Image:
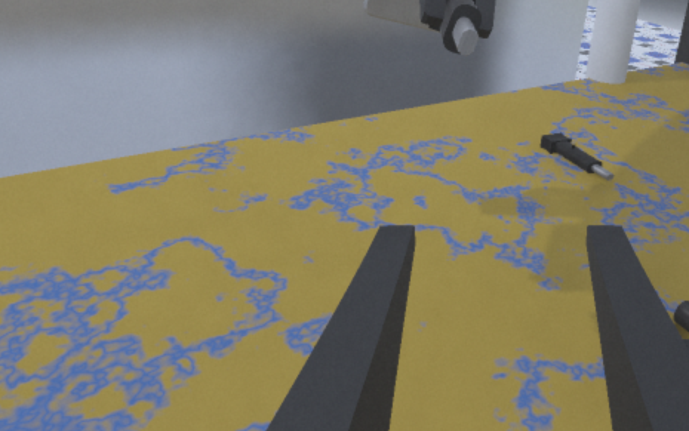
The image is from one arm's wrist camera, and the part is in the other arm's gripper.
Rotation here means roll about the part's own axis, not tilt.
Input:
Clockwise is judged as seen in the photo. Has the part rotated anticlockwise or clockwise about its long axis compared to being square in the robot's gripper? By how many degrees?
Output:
clockwise, 6.3°
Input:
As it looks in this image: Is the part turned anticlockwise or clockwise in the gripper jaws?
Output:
clockwise
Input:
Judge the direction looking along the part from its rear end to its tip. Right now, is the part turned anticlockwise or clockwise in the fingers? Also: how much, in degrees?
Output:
anticlockwise, 6.3°
